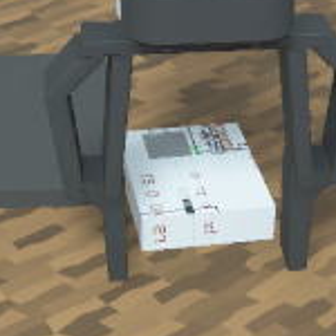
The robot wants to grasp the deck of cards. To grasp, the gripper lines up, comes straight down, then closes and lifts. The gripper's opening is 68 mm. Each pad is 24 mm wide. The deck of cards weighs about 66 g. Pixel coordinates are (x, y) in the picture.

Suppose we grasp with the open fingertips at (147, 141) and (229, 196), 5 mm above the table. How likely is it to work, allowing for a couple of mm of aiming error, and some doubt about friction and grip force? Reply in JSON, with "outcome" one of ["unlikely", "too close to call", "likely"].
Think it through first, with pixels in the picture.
Way in: a finger hits the deck of cards at (210, 182).
Answer: {"outcome": "unlikely"}
